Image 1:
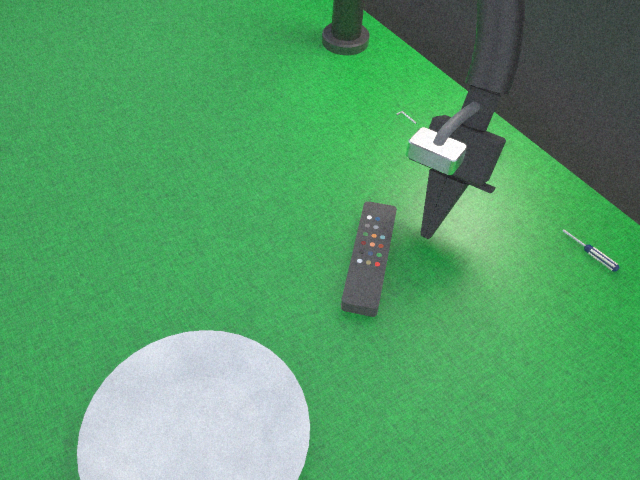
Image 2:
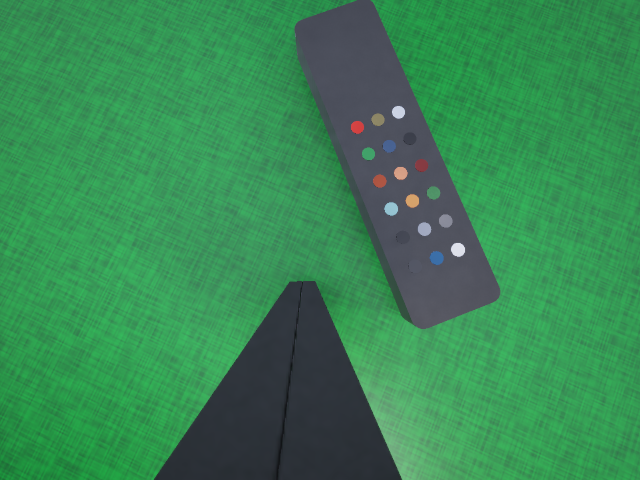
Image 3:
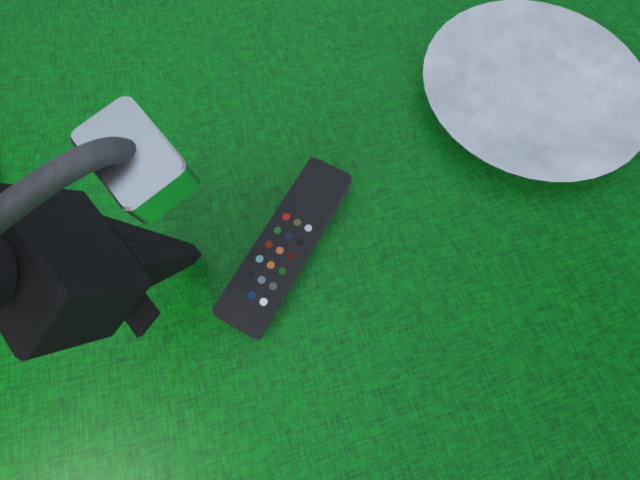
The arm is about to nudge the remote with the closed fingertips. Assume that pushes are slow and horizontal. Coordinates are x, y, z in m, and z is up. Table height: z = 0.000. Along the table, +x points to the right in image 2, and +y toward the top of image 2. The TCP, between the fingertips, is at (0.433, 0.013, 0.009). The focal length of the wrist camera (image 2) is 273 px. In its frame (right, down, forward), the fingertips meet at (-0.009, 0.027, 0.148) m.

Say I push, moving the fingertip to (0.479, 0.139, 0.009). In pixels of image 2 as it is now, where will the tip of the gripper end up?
(381, 74)

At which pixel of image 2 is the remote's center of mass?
(387, 160)

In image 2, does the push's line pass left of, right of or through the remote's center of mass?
Left of it

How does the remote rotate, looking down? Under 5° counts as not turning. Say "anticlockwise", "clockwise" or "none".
clockwise
